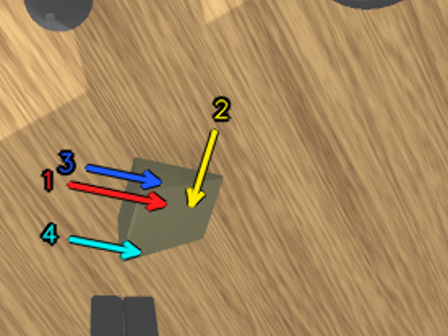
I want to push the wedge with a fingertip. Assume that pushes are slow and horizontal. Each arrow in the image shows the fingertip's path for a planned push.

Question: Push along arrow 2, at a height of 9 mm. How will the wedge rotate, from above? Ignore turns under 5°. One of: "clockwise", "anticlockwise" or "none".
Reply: clockwise

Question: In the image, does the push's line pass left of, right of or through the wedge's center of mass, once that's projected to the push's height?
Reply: Right of it

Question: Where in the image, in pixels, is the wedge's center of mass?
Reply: (159, 207)

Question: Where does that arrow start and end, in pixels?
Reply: From (214, 131) to (191, 204)
